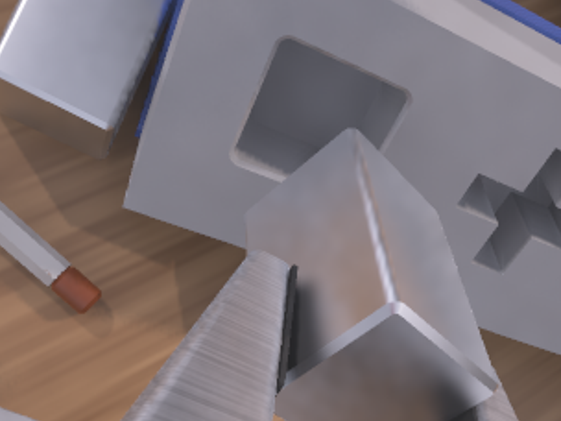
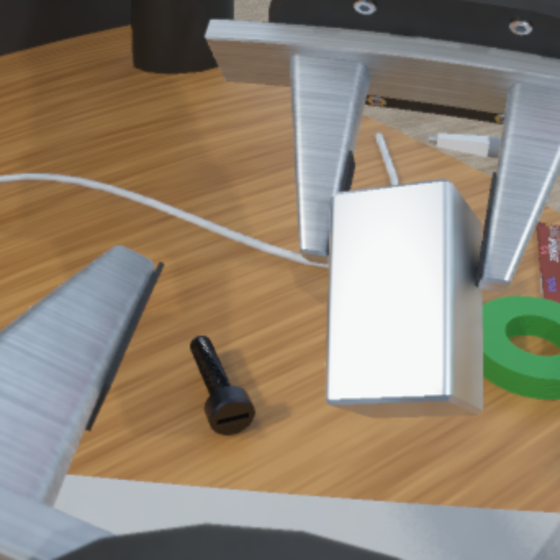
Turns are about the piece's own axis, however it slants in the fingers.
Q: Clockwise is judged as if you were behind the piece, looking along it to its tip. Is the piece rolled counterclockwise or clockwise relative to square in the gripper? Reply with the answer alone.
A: Clockwise
